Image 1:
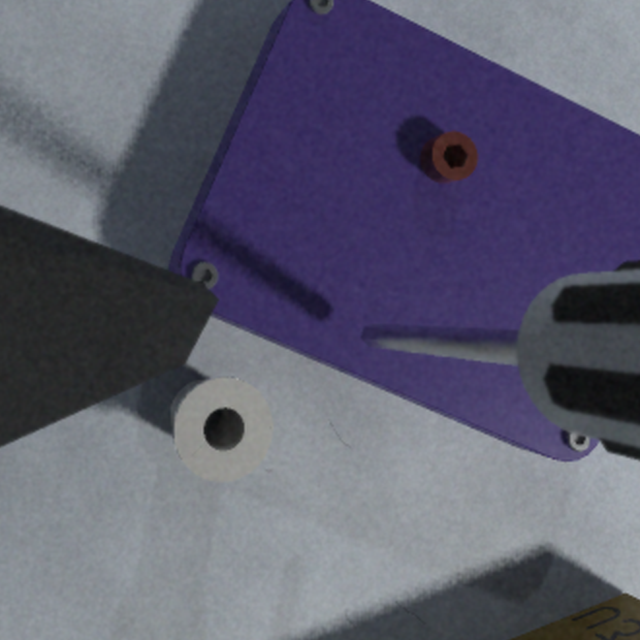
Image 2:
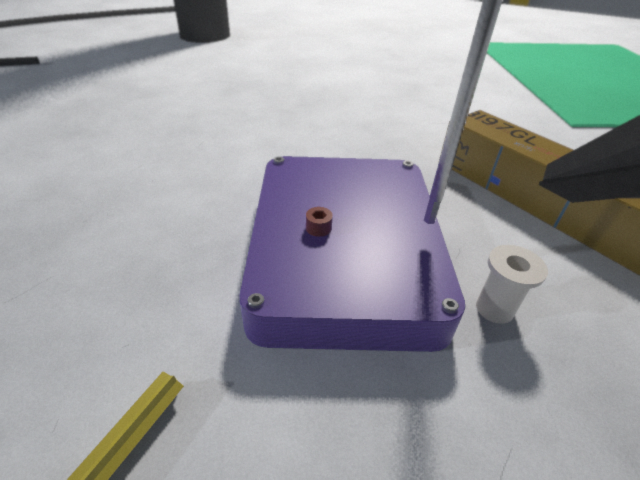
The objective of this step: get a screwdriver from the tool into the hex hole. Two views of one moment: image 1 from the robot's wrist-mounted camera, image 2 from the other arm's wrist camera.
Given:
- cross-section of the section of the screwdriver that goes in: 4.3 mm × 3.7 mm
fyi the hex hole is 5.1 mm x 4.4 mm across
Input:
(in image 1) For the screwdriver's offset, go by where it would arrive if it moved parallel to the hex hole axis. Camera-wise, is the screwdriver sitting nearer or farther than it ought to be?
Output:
nearer

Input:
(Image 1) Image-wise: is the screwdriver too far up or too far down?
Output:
Too far down

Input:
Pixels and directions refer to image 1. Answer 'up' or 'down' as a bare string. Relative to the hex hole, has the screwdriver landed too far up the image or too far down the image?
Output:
down
